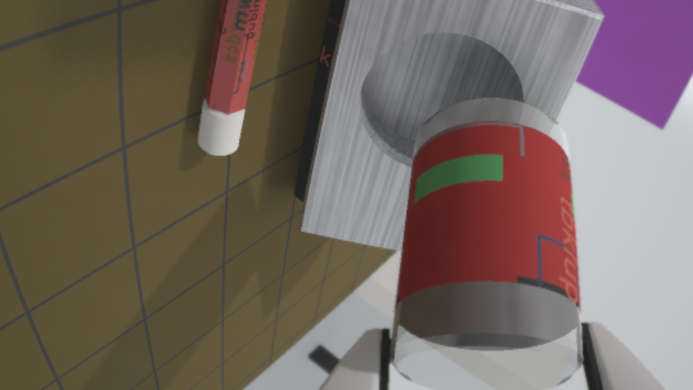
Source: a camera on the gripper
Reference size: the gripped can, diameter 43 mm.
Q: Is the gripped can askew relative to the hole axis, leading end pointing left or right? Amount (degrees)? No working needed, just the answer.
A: Right, 7.3 degrees
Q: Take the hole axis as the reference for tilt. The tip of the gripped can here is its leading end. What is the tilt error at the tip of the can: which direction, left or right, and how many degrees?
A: Right, 7.3°
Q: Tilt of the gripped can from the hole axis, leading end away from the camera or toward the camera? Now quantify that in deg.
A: Toward, 13.5 degrees
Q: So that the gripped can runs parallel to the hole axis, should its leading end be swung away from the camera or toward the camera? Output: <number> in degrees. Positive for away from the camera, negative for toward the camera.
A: 13.5
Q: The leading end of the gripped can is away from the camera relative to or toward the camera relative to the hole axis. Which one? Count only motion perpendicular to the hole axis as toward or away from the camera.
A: Away
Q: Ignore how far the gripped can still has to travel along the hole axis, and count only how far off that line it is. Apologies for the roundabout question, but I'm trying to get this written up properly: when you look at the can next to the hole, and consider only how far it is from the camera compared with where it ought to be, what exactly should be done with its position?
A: Move it closer to the camera
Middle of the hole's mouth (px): (441, 107)
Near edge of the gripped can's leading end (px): (485, 97)
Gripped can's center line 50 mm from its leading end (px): (487, 311)
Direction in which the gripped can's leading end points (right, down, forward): [0.09, -0.73, 0.68]
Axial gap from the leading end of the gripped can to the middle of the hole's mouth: 8 mm
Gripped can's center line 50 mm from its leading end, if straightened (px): (514, 283)
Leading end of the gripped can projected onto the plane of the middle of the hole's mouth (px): (488, 129)
